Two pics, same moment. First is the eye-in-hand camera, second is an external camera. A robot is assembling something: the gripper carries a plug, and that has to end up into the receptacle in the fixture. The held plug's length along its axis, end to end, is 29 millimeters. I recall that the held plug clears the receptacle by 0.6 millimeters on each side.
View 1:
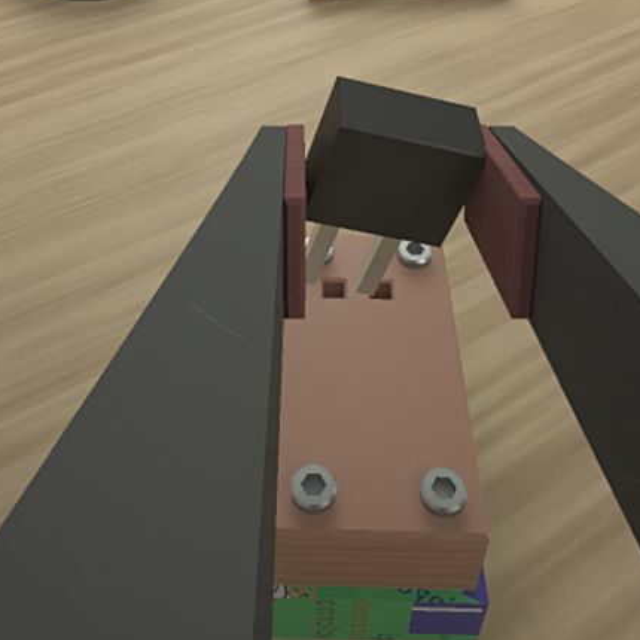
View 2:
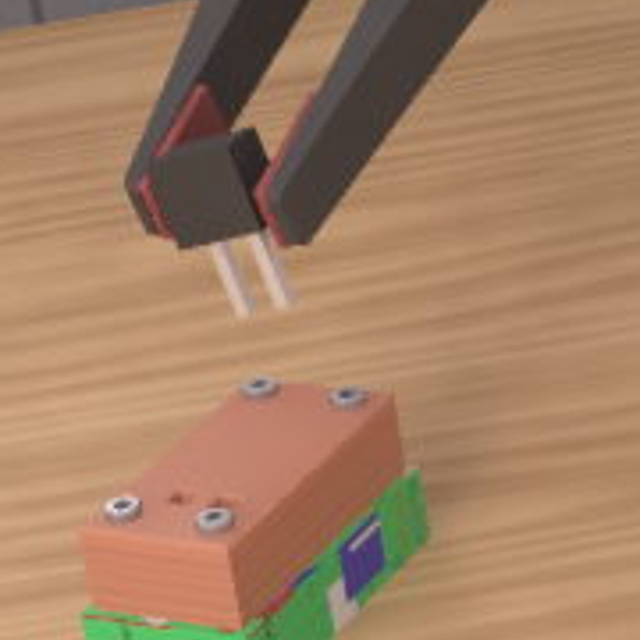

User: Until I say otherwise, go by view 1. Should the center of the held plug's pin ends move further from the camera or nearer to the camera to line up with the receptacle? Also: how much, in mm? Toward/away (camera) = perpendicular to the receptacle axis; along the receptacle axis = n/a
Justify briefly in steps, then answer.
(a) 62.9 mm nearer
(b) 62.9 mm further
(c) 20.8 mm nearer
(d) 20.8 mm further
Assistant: View 1: lower end at (335, 281), receptacle at (357, 288)
View 2: lower end at (267, 308), receptacle at (203, 499)
Let g be the gap along the axis, d the offset away from view 1's camera, and s the offset to the right in view 1
s ≈ -3.3 mm
In view 1 it looks 0.7 mm out along the axis: 0.66 g + 0.75 d + 0.01 s = 0.7
In view 2 it looks 28.1 mm out along the axis: 0.89 g - 0.34 d + 0.29 s = 28.1
Solving: g = 24.7 mm, d = -20.8 mm
So: d

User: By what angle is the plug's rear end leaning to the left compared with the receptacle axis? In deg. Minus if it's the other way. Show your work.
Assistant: Lower end at (335, 281)
20 mm back along its center line: (385, 173)
If it were straight, that would be at (339, 165)
The difference has a component of 46.1 px to the right
At about 8.58 px/mm, that's 46.1 / 8.58 = 5.4 mm
Its rear end leans asin(5.4 / 20) = 16° that way, so its lower end points to the left
So: -16

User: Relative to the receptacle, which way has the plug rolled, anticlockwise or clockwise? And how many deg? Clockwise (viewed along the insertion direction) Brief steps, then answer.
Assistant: Across its lower end, its midline runs from (297, 274) to (372, 288)
Matched to the receptacle, that would run from (297, 273) to (372, 289)
So it's rolled about 1° anticlockwise
So: 1 degree anticlockwise
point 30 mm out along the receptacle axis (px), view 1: (366, 152)
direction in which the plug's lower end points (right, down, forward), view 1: [-0.27, 0.76, 0.59]
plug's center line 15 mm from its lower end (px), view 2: (231, 225)
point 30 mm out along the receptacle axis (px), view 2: (171, 331)
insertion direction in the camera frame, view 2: [0.14, 0.92, 0.37]
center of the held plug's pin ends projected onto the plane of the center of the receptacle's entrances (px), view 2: (291, 444)
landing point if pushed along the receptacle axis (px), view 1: (330, 393)

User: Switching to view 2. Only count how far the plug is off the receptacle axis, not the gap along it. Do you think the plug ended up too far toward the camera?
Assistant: No

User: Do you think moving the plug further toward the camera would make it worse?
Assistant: No
